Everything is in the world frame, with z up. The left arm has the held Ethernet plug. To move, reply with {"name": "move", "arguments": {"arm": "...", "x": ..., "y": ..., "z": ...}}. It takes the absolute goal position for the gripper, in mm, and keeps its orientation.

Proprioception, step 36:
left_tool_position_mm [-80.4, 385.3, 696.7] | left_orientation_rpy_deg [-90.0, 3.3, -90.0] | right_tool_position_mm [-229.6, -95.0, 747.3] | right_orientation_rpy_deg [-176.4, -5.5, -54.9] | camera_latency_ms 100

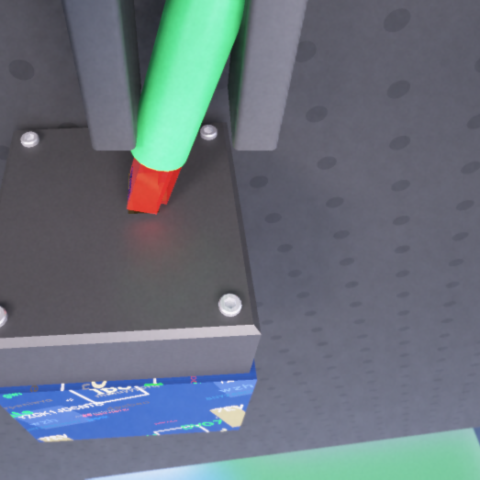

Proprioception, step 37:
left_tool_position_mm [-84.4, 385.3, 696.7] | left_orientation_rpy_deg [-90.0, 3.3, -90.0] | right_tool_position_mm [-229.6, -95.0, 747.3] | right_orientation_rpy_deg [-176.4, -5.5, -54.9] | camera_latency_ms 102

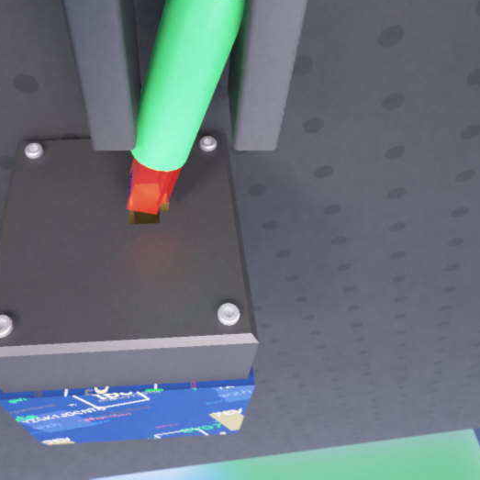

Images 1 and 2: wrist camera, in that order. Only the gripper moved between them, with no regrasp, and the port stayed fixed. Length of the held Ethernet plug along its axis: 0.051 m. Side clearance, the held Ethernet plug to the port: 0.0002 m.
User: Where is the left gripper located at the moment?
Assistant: [-84.4, 385.3, 696.7]
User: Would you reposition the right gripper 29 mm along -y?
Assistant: {"name": "move", "arguments": {"arm": "right", "x": -229.6, "y": -124.0, "z": 747.3}}
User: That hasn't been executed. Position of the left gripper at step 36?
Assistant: [-80.4, 385.3, 696.7]
